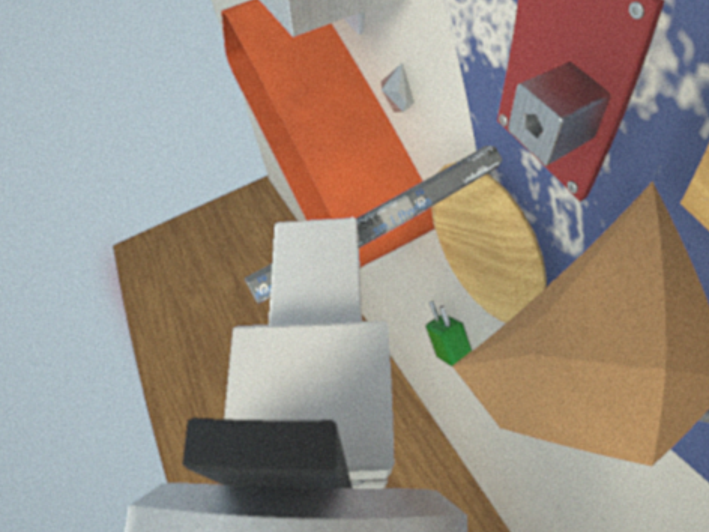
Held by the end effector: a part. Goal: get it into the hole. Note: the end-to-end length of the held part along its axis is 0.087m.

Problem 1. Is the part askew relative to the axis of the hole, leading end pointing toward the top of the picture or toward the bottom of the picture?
Up
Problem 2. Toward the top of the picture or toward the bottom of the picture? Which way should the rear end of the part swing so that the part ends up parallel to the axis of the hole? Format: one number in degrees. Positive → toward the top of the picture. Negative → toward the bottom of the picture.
2.8
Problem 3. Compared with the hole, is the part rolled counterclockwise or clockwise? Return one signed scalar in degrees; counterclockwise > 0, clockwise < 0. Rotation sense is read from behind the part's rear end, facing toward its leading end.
0.9
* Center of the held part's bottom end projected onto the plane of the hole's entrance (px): (540, 131)
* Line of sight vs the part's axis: 57.6°
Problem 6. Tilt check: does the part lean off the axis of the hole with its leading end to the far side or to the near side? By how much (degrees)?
0.7° to the near side
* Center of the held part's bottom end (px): (494, 155)
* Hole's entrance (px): (532, 125)
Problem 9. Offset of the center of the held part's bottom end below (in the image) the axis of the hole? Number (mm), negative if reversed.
2.9
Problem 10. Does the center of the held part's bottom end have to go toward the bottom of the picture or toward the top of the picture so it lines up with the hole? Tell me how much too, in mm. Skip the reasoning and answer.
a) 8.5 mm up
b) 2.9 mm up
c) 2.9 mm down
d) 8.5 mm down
b
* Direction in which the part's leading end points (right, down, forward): [0.88, -0.46, 0.12]
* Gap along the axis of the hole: 21.7 mm
